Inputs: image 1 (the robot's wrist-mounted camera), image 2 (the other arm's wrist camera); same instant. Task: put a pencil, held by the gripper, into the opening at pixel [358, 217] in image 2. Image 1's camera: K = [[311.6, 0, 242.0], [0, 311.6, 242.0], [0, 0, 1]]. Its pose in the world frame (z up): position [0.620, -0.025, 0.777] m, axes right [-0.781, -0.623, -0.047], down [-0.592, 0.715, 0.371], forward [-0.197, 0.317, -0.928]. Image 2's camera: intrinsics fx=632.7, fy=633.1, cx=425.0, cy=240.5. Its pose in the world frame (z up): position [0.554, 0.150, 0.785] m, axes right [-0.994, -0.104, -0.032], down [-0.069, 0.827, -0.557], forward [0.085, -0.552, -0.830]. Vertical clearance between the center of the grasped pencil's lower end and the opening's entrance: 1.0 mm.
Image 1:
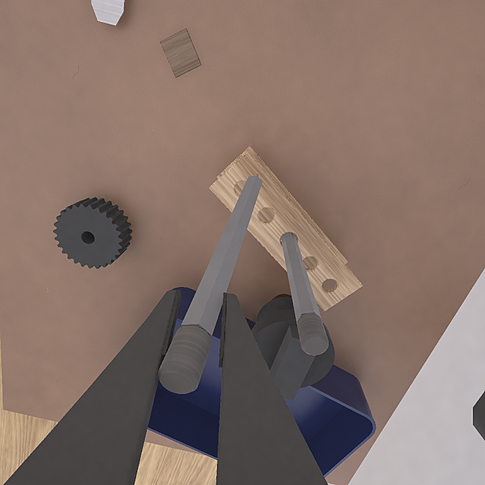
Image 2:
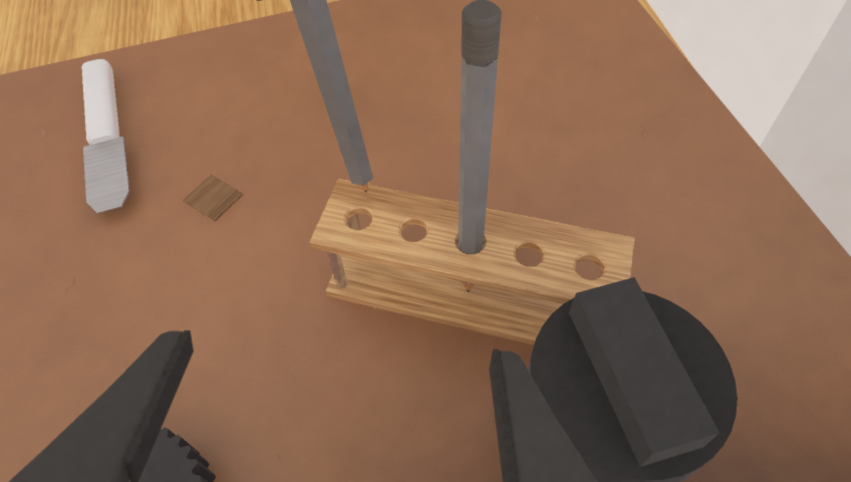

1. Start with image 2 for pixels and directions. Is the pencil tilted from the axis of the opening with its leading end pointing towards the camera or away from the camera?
away
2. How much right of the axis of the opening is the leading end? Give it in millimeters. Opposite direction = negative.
4.6
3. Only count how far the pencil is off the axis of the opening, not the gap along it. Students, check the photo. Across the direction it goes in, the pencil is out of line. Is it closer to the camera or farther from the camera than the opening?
Farther
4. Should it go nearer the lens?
Yes
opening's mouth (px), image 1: (243, 189)
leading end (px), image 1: (257, 174)
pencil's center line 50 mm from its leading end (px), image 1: (243, 211)
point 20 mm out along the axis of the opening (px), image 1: (241, 197)
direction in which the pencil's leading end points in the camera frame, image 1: [0.17, -0.52, 0.84]
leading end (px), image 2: (365, 191)
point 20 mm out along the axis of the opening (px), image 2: (352, 184)
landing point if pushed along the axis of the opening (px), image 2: (366, 192)
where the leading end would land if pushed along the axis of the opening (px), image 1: (257, 174)
